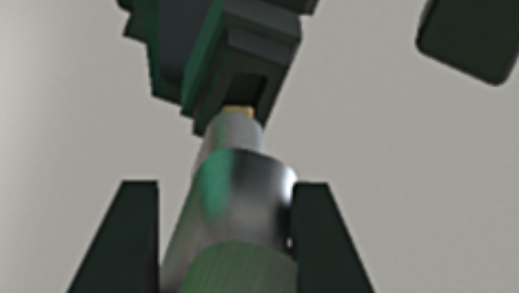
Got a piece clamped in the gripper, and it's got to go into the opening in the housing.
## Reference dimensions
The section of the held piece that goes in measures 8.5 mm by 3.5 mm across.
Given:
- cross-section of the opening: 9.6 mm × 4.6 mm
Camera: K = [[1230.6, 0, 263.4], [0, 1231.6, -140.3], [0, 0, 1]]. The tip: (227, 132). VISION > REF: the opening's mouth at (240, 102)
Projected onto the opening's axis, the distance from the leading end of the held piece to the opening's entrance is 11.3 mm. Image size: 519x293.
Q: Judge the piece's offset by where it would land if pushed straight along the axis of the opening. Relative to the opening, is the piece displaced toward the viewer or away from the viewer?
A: Toward the viewer
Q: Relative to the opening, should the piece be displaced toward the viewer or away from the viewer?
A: Away from the viewer
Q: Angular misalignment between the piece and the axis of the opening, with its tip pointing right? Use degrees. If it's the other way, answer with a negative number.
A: 0
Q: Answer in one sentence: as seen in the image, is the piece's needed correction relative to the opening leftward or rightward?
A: Its needed correction is rightward.
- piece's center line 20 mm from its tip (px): (225, 218)
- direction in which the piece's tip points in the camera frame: [-0.02, -0.25, 0.97]
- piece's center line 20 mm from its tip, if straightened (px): (225, 218)
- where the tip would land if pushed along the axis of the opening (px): (228, 93)
